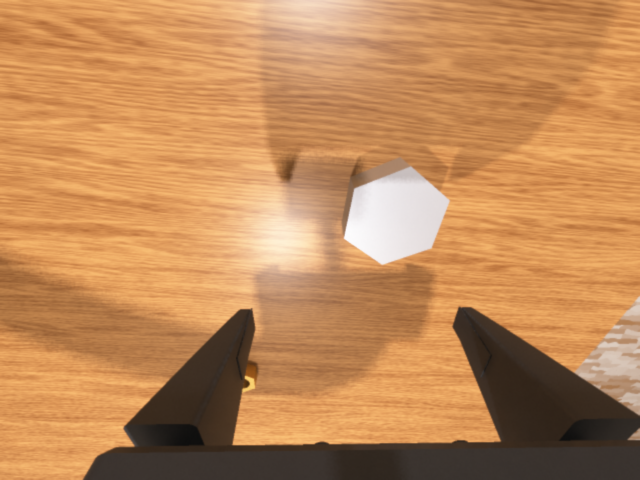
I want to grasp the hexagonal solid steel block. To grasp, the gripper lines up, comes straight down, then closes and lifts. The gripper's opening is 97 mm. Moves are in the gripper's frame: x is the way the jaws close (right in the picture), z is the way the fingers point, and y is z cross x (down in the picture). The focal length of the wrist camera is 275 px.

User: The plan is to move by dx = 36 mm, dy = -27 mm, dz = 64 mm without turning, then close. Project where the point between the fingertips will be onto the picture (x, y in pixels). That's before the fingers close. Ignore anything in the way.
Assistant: (401, 211)

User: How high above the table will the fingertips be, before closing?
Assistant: 19 mm

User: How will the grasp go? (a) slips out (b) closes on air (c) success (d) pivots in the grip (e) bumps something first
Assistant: c

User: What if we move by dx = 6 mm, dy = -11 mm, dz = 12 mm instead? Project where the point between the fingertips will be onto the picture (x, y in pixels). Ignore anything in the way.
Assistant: (365, 283)

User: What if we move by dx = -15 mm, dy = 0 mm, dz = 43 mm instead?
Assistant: (321, 266)
